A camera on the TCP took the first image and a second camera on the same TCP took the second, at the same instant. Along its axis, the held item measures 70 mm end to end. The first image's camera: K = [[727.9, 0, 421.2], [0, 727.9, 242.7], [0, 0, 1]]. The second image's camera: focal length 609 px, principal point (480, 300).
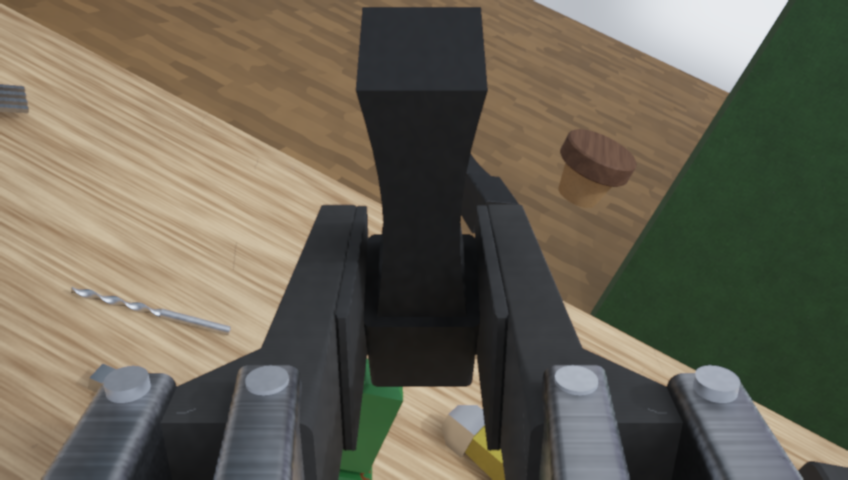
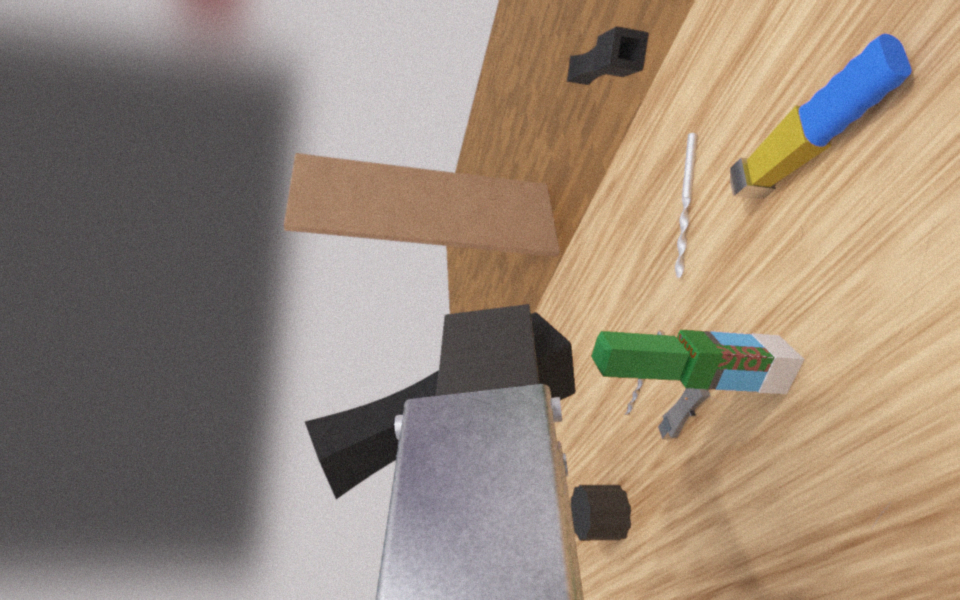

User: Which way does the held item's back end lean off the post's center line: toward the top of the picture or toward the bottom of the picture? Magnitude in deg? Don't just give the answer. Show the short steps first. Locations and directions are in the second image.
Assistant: Leading end at (555, 351)
50 mm back along its center line: (393, 426)
If it were straight, that would be at (379, 341)
The difference has a component of 83.1 px toward the bottom of the picture
At about 3.81 px/mm, that's 83.1 / 3.81 = 21.8 mm
Its back end leans asin(21.8 / 50) = 26° that way, so its leading end points toward the top of the picture
=> Down, 26 degrees
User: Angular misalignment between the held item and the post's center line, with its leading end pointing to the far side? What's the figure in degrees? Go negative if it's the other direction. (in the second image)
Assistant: 4
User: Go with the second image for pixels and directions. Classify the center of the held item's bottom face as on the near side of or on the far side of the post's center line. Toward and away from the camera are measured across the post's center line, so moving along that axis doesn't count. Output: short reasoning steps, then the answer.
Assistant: The second image: leading end at (555, 351), post at (597, 353)
The first image: leading end at (421, 342), post at (382, 373)
Let g be the gap along the axis, d the offset away from the second image's camera, and s the offset downward in the second image
s ≈ 0.3 mm
In the second image it looks 11.8 mm out along the axis: 0.91 g + 0.41 d = 11.8
In the first image it looks 4.5 mm across the axis (right is positive): -0.77 d - 0.64 s = 4.5
Solving: g = 15.7 mm, d = -6.1 mm
=> Near side
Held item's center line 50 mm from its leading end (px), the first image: (421, 165)
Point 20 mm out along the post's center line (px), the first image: (413, 304)
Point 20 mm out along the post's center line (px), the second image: (534, 349)
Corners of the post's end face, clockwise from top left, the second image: (596, 336), (604, 350), (598, 370), (590, 356)
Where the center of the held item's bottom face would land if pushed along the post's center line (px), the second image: (606, 354)
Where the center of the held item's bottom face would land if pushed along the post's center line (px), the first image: (396, 395)
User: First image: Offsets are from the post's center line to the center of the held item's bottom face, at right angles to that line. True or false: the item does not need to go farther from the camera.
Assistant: False
